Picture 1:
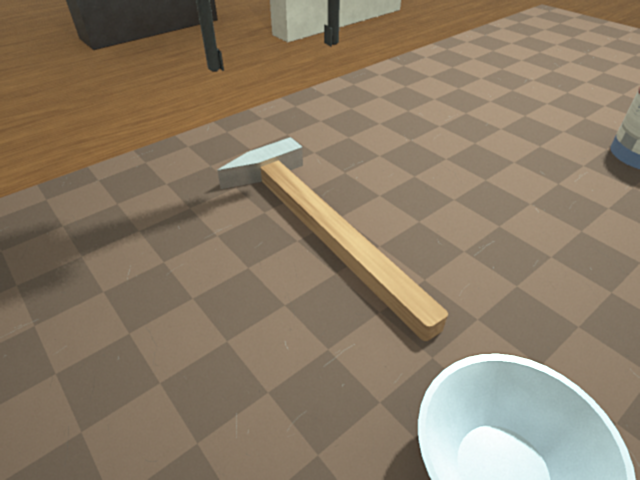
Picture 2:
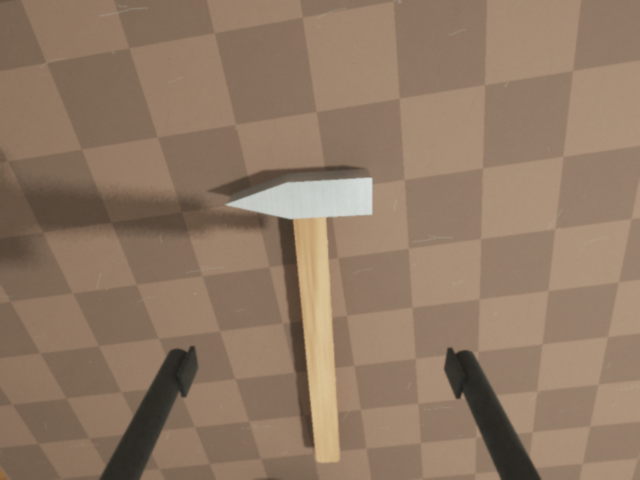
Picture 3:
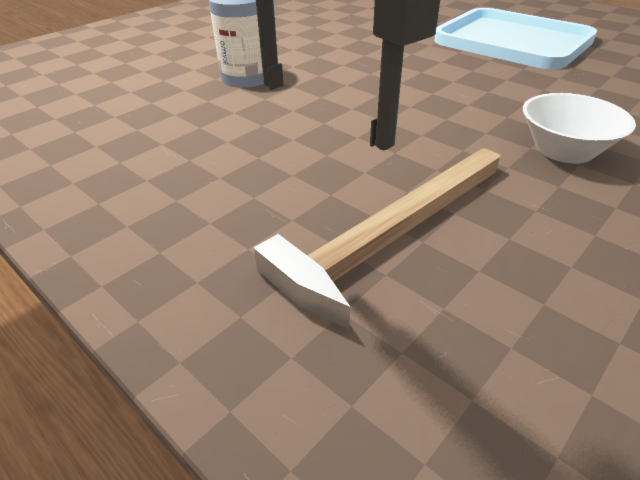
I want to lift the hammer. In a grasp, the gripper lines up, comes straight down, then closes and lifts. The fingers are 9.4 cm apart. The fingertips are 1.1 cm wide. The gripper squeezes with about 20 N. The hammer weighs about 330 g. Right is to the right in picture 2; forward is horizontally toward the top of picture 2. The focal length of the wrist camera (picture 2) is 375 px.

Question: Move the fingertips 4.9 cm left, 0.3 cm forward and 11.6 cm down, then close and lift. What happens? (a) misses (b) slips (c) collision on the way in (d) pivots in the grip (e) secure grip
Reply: c

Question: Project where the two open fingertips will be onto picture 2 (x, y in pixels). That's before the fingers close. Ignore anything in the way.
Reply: (175, 231) and (317, 231)

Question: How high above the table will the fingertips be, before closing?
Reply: 1.0 cm
